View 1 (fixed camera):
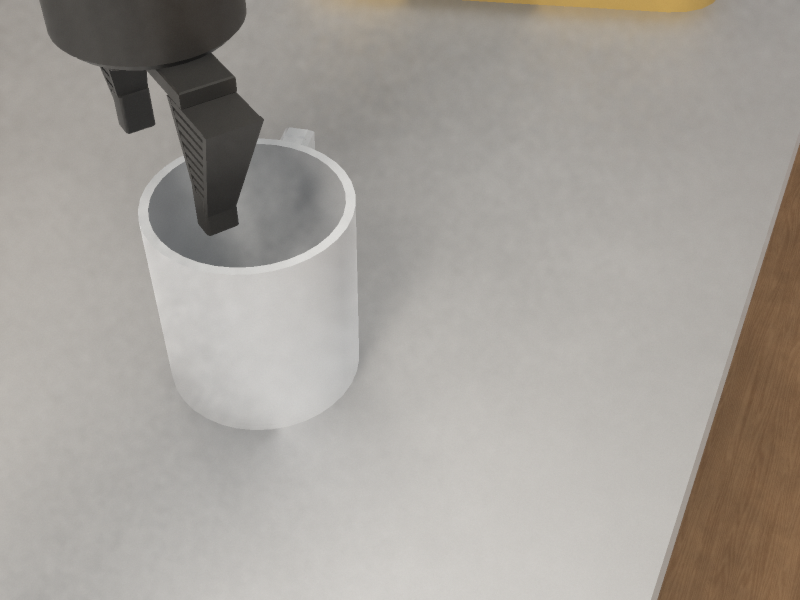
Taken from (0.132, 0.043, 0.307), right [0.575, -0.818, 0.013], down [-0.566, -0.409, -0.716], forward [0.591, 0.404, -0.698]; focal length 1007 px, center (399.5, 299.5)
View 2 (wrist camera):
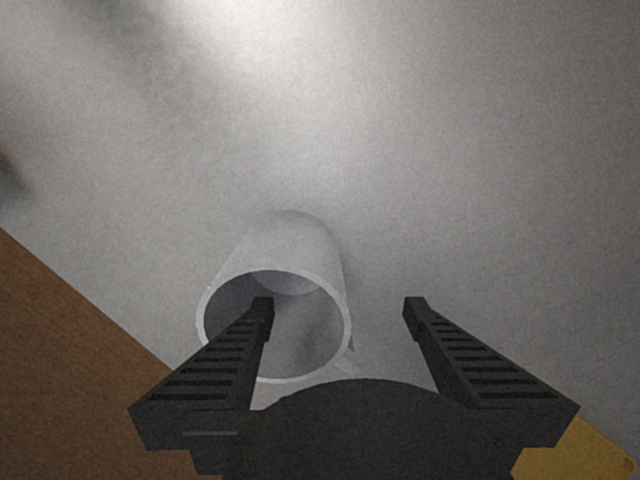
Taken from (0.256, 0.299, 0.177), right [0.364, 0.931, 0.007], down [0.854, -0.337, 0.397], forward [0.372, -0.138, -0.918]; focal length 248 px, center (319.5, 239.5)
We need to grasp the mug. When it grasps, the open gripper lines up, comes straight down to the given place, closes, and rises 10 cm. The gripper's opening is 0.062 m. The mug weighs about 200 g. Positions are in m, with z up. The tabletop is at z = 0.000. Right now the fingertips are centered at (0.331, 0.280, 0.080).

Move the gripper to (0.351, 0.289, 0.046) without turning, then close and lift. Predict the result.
It's held firmly, and lifts cleanly.

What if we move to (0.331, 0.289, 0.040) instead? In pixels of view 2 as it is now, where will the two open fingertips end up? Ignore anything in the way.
(297, 261) and (396, 261)

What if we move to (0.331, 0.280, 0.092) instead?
(269, 324) and (411, 324)

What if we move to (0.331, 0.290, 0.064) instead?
(295, 282) and (411, 282)

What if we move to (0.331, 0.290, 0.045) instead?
(298, 264) and (400, 264)

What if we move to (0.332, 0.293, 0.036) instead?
(304, 257) and (401, 256)

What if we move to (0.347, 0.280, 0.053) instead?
(292, 297) and (395, 297)

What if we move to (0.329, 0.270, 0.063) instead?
(261, 289) and (374, 289)
